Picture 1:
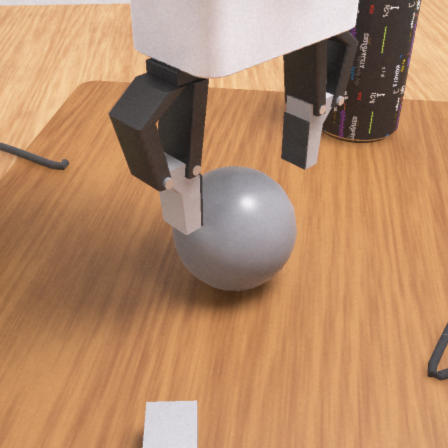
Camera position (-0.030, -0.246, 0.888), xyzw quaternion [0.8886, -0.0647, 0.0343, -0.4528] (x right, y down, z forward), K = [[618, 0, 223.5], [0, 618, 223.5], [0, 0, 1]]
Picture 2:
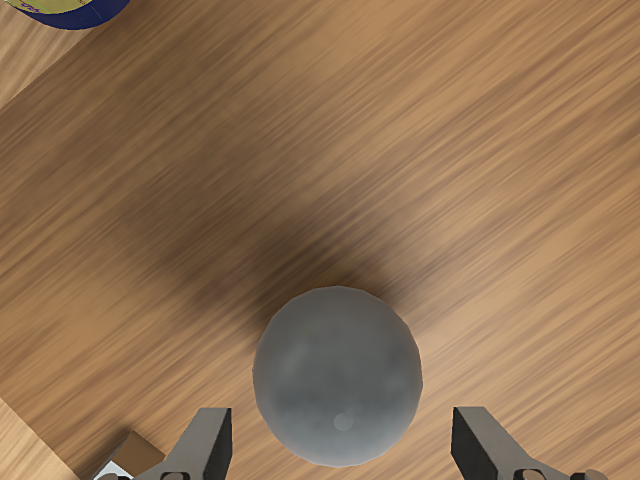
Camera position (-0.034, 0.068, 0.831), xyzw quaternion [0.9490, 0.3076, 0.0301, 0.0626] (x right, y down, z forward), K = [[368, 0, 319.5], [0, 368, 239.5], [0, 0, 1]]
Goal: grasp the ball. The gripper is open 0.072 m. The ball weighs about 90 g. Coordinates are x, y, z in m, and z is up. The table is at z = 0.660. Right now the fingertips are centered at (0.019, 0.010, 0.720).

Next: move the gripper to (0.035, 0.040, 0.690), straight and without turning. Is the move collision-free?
No
